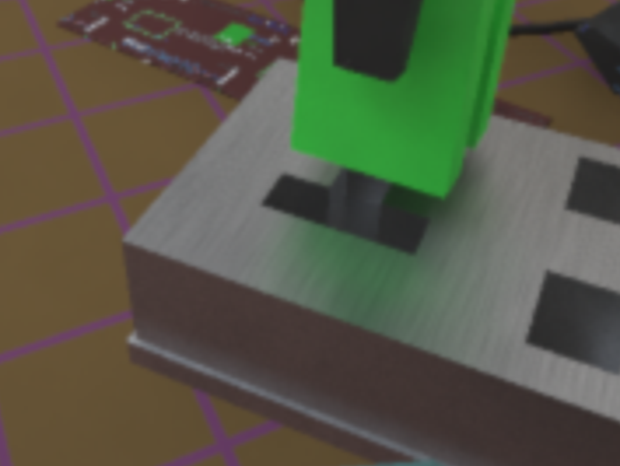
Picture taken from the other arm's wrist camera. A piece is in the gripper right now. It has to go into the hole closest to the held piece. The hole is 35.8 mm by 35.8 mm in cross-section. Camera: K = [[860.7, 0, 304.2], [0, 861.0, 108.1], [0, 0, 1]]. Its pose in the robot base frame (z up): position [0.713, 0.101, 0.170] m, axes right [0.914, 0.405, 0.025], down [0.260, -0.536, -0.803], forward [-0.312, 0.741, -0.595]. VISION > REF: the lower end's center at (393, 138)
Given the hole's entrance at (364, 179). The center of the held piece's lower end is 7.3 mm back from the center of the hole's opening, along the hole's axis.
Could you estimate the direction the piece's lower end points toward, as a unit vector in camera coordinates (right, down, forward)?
[-0.09, 0.88, 0.46]
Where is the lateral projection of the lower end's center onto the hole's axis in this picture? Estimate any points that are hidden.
(366, 154)
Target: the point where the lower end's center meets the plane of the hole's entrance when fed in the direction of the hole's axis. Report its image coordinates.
(390, 162)
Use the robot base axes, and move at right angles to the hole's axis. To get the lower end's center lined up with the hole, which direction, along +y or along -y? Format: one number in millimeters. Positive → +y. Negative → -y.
-8
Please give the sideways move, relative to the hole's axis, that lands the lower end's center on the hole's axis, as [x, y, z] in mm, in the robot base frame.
[-3.4, -8.3, 0.0]
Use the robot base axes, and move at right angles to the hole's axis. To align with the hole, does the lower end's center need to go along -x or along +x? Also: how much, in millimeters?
-x, 3 mm
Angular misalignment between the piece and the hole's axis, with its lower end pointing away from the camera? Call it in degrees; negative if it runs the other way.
-9
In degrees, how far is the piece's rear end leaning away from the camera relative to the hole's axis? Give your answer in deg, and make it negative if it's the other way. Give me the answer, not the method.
9
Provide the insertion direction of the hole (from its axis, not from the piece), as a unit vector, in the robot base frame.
[0.00, 0.00, -1.00]
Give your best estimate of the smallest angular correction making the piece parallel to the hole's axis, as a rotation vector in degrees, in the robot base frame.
[10, 0, 0]
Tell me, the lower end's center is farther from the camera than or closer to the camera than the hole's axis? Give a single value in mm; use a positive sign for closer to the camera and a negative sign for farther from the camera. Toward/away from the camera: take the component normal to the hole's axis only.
-7
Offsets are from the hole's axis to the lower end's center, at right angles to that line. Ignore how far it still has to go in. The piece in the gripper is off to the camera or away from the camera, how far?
Away from the camera, 7 mm.
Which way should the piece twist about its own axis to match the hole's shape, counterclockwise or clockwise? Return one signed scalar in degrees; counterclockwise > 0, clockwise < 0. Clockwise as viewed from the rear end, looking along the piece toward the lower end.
2
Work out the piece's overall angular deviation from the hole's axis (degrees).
10°
